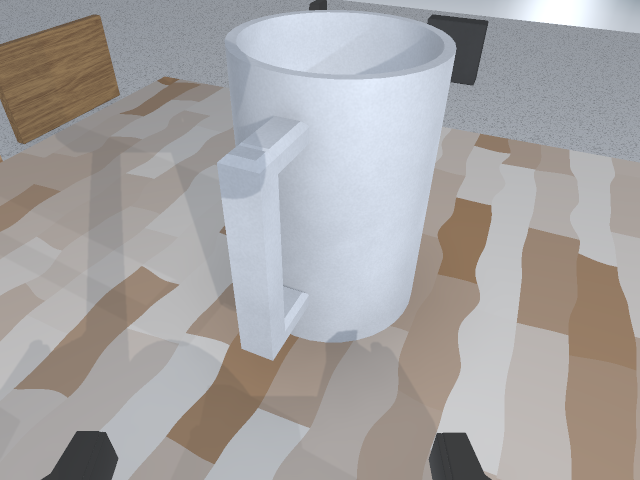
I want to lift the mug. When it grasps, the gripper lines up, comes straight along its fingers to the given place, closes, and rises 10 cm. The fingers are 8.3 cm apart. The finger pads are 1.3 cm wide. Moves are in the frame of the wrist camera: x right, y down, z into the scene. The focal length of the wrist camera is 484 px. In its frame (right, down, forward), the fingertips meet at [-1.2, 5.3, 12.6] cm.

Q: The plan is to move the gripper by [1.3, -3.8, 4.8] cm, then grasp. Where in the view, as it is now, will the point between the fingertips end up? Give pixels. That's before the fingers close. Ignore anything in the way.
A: [322, 282]

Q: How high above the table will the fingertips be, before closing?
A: 3.0 cm

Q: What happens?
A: It's held firmly, and lifts cleanly.

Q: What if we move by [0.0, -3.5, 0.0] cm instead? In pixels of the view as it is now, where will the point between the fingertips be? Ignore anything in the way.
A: [272, 312]
